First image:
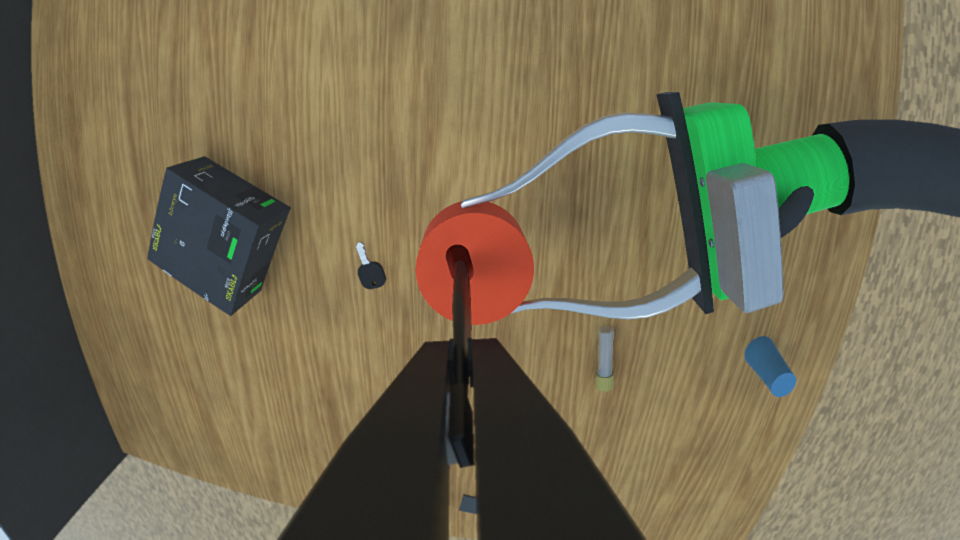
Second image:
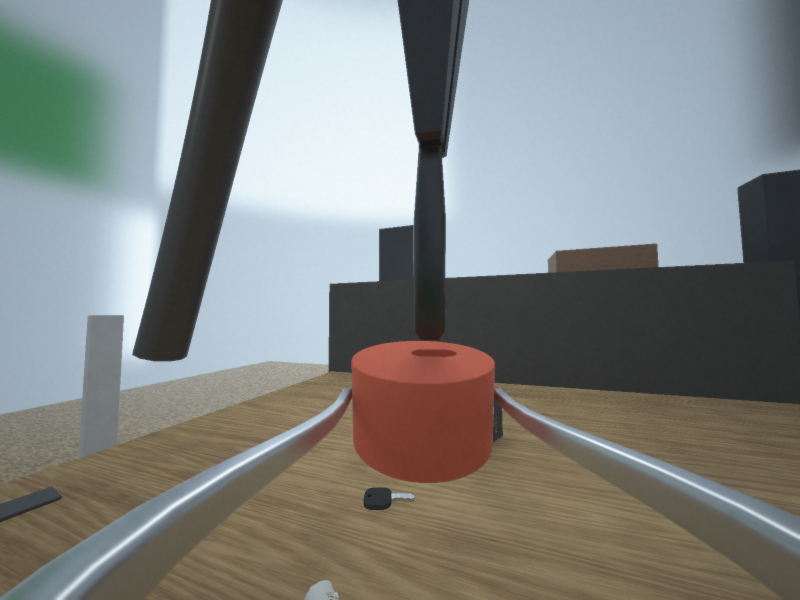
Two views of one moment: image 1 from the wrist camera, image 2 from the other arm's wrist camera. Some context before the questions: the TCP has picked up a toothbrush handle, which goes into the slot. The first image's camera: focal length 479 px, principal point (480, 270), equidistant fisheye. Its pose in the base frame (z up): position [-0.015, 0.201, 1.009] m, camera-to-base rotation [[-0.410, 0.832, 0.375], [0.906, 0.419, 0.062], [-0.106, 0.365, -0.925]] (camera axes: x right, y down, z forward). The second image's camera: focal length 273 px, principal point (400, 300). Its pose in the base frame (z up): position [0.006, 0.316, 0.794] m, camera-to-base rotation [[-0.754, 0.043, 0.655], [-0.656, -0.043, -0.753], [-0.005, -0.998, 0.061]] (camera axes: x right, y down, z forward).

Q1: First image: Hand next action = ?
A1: It's lined up and straight, so push it straight in.
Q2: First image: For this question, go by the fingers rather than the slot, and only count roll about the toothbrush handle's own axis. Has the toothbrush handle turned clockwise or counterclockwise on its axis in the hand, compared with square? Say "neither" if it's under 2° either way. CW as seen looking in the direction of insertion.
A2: Counterclockwise
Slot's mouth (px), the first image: (459, 263)
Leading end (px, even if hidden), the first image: (462, 271)
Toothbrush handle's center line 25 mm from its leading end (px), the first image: (462, 289)
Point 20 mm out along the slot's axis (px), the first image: (459, 276)
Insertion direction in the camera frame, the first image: [-0.03, -0.33, 0.94]
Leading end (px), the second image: (429, 339)
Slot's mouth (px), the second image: (433, 352)
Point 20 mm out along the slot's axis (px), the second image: (434, 311)
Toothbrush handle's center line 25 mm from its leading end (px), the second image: (429, 287)
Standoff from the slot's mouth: 6.6 mm
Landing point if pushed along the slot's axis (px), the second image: (429, 353)
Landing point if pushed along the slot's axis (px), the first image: (462, 267)
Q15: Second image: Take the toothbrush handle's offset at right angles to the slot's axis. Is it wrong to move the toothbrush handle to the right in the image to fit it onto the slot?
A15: No
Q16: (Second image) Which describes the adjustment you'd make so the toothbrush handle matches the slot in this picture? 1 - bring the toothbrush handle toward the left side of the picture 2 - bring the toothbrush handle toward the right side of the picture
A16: 2
